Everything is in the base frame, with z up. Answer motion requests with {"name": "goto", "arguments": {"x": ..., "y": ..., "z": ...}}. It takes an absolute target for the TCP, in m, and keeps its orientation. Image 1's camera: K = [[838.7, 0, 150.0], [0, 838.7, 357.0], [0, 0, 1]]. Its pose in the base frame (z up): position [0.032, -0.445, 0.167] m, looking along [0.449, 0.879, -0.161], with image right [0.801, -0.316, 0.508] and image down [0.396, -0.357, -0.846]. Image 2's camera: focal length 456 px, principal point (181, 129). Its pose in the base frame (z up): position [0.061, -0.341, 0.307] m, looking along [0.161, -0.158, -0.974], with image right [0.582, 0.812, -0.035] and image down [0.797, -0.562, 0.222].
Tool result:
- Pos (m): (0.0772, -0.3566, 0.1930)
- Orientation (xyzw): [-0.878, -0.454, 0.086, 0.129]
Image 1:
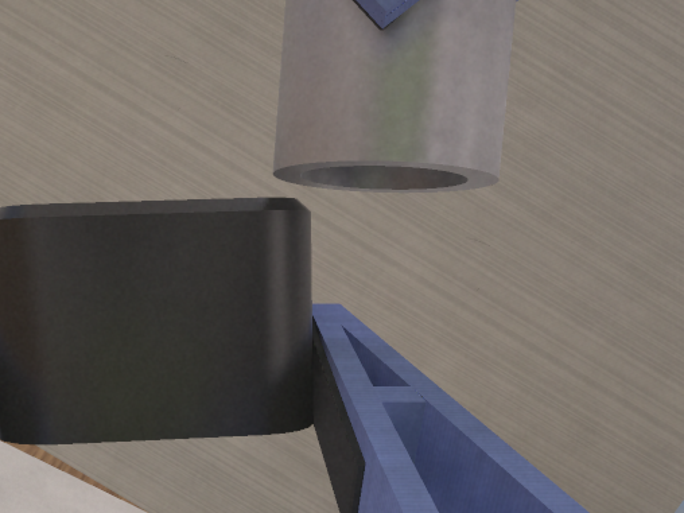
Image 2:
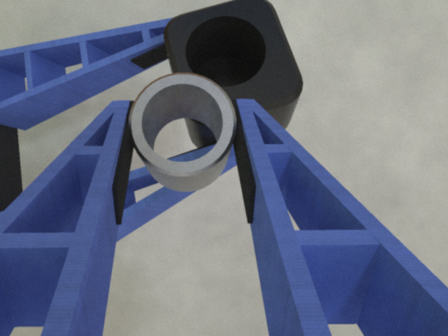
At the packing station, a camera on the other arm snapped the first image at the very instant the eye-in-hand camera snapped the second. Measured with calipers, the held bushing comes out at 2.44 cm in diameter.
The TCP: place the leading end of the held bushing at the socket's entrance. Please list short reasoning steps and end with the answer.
Now at (0.0772, -0.3566, 0.1930)
Move by (-0.0149, 0.0251, -0.0179)
x: 0.0772 - 0.0149 = 0.0623
y: -0.3566 + 0.0251 = -0.3315
z: 0.1930 - 0.0179 = 0.1751
Final answer: {"name": "goto", "arguments": {"x": 0.0623, "y": -0.3315, "z": 0.1751}}
